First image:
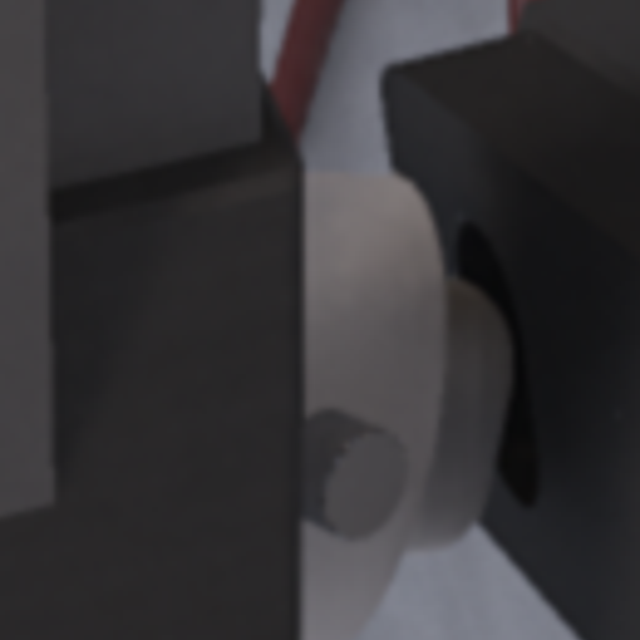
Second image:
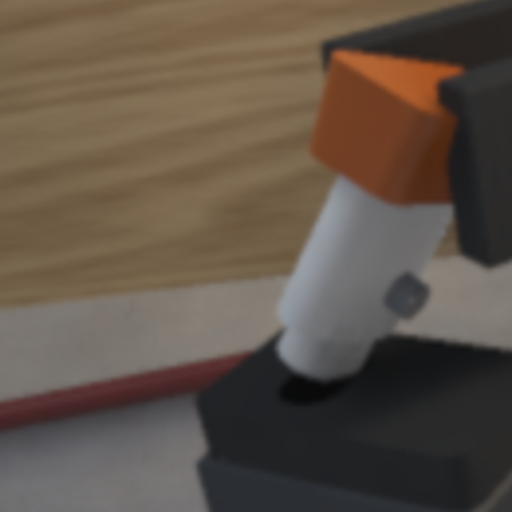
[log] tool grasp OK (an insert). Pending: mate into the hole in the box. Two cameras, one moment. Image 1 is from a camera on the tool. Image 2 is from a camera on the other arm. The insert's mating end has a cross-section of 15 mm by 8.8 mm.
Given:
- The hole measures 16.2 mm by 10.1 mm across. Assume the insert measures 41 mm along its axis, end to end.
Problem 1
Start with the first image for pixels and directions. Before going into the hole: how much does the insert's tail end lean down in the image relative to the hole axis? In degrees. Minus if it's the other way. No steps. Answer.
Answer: -8
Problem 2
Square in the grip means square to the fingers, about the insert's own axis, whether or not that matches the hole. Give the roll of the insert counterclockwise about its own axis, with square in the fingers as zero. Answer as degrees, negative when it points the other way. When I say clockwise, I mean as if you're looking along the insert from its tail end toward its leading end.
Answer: +31
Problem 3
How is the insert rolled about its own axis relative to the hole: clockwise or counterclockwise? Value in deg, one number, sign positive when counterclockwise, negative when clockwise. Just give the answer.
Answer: -1
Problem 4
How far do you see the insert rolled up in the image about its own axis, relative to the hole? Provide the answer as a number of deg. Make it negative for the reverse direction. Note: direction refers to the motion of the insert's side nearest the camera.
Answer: -1
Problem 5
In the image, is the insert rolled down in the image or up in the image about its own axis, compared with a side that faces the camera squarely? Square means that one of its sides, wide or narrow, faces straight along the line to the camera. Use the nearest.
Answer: down
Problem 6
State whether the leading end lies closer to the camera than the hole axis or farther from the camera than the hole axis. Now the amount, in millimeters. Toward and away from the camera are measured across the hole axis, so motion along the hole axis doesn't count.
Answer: 0.0 mm
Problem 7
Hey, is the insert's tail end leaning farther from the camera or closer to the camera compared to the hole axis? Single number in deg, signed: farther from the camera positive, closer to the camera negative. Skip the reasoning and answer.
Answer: -33
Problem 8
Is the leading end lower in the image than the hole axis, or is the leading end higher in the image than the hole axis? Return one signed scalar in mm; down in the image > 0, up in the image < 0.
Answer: +1.8
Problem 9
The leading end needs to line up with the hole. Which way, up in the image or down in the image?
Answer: up
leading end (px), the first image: (442, 416)
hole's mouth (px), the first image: (497, 366)
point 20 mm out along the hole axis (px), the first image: (137, 462)
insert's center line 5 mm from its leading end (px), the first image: (376, 419)
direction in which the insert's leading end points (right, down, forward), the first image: [0.74, -0.04, 0.68]
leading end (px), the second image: (318, 359)
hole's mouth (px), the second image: (325, 375)
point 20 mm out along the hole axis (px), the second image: (298, 244)
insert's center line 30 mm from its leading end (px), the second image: (412, 166)
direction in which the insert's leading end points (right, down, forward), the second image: [-0.46, 0.84, 0.29]
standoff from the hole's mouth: 3.6 mm
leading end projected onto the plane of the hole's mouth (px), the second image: (323, 382)
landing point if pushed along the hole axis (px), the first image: (506, 399)
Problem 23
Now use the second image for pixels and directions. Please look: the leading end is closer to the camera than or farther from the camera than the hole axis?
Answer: closer
